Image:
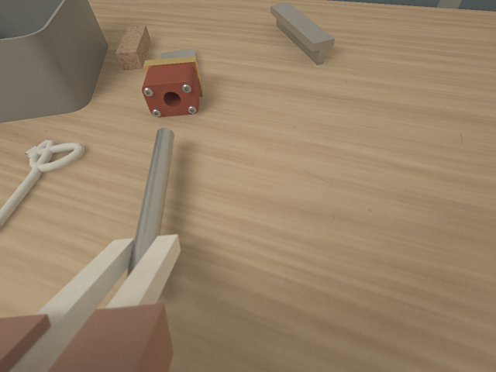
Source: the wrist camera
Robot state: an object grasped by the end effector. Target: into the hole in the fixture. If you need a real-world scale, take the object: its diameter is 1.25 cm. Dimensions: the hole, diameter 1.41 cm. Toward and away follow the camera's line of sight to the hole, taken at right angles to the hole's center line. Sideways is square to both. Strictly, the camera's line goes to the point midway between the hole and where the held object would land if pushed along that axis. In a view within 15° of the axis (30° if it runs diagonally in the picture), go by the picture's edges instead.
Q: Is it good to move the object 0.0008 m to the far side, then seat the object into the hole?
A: Yes. It's already straight, so go ahead.
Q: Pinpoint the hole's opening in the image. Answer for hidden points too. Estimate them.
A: (172, 99)
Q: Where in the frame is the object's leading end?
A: (165, 134)
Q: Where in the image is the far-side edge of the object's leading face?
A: (164, 141)
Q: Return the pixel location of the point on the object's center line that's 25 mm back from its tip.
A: (161, 159)
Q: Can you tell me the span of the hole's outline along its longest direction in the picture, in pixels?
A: 18 px
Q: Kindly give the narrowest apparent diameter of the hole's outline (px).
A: 14 px
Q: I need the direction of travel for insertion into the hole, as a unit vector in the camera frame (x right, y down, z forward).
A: [-0.07, -0.79, 0.61]
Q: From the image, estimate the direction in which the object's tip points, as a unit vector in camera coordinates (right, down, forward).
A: [-0.07, -0.79, 0.61]
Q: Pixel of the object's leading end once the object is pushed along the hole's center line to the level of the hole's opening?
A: (172, 98)
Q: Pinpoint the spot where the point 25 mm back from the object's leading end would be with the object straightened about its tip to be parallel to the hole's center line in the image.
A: (161, 159)
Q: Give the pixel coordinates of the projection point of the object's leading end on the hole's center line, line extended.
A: (165, 135)
